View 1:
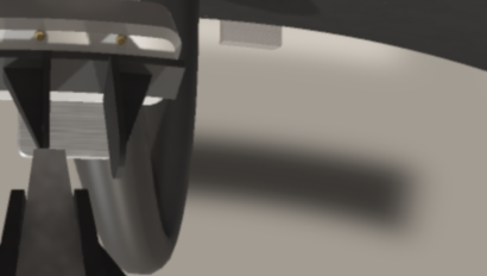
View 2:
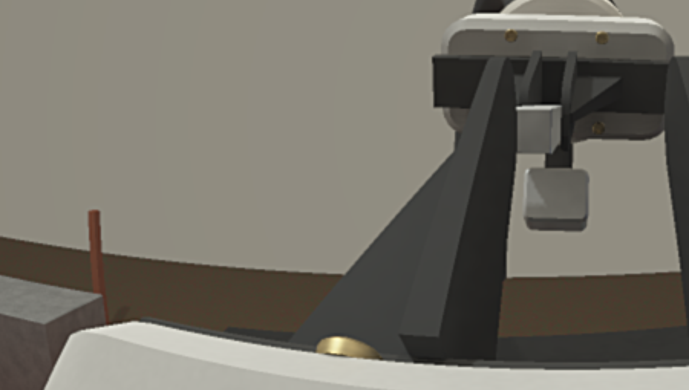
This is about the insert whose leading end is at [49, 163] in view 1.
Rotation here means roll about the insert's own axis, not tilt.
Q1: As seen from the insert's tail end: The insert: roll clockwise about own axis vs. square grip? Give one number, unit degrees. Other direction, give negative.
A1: 1
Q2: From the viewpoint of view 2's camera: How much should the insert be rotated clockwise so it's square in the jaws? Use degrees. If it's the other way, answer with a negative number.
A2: 1
